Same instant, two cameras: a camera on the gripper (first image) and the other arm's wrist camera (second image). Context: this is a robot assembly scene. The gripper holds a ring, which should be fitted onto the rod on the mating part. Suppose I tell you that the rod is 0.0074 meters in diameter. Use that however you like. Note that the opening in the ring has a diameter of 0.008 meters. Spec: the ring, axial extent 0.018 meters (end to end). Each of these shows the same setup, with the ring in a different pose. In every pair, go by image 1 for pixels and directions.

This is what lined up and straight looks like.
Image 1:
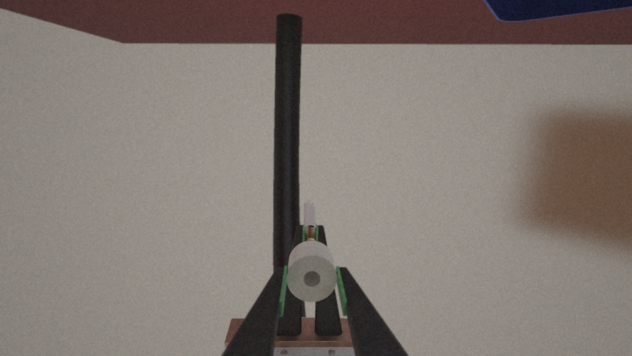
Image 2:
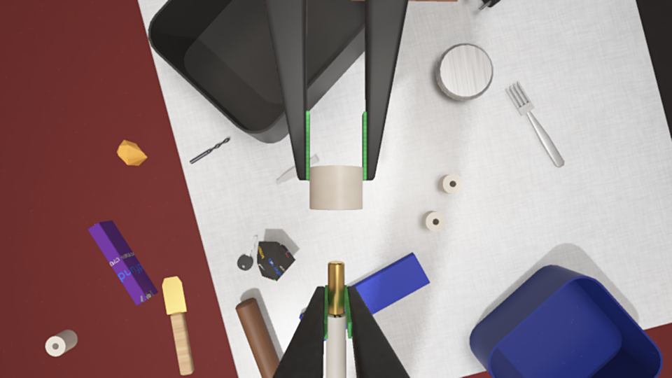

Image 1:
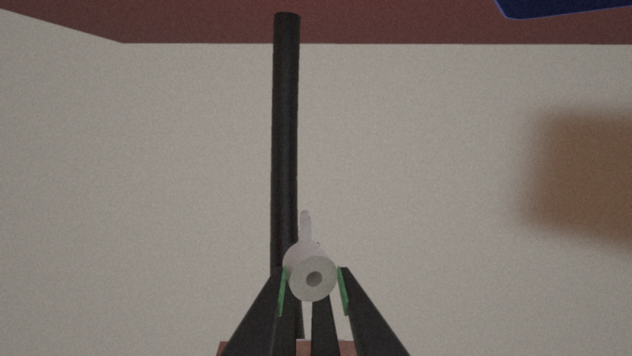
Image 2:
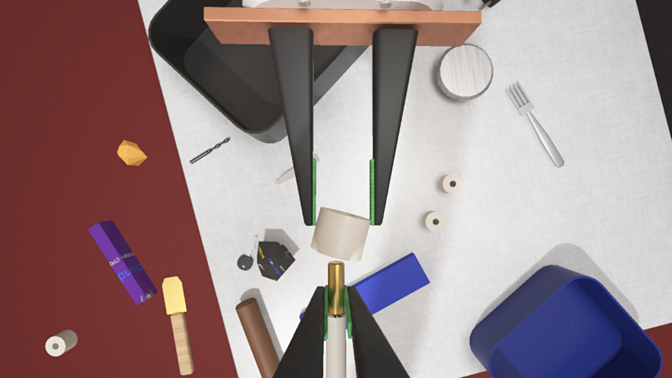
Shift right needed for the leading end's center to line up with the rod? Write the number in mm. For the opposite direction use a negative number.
0
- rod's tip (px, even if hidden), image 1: [304, 265]
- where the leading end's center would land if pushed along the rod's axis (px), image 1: [304, 258]
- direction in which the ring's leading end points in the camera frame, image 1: [-0.28, -0.20, 0.94]

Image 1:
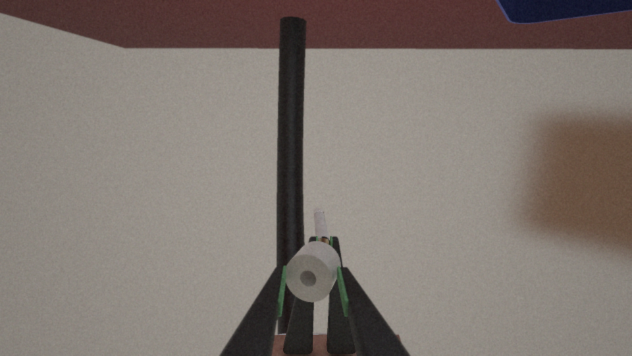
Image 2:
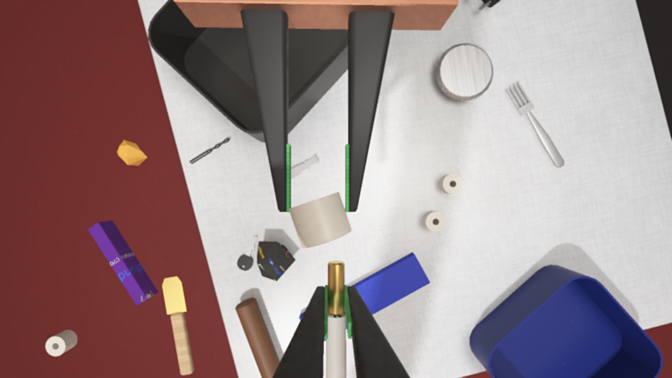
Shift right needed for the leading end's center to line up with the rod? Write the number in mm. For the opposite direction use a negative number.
4
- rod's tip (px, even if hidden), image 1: [325, 258]
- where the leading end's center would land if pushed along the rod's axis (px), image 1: [318, 254]
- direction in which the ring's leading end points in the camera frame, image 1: [0.29, -0.15, 0.95]

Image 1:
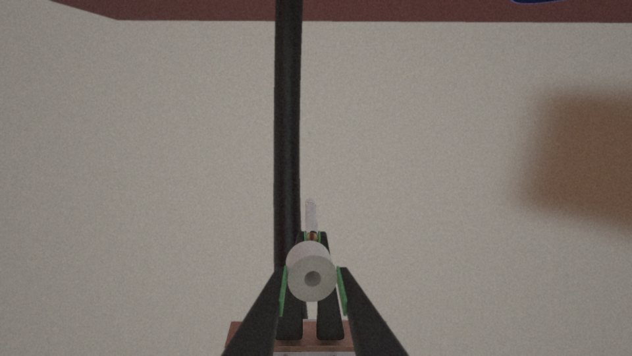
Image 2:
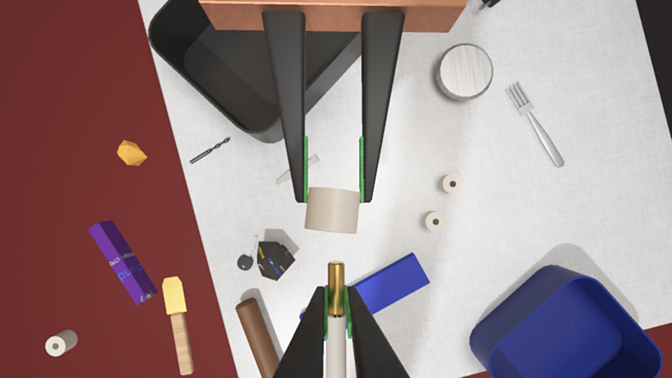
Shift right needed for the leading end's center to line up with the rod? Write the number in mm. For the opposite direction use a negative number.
2
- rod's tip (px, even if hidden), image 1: [312, 253]
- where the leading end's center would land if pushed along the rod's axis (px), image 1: [308, 249]
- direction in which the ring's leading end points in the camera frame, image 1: [-0.14, -0.17, 0.98]

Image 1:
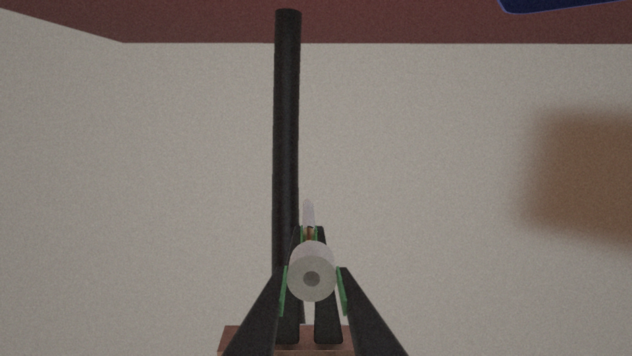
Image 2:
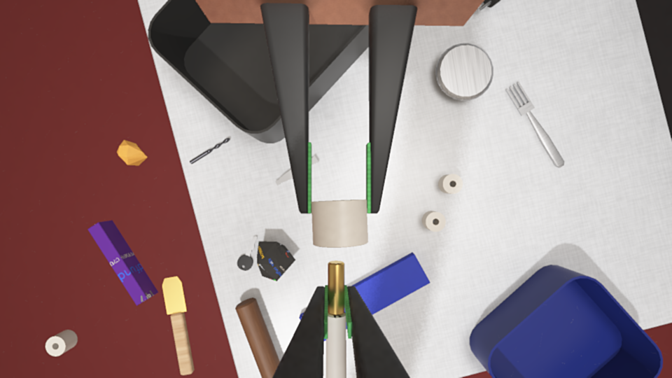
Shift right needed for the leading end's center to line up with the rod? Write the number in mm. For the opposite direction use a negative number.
-2
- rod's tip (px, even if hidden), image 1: [309, 246]
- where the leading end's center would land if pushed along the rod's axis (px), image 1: [312, 254]
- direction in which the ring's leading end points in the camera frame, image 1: [0.01, -0.18, 0.98]
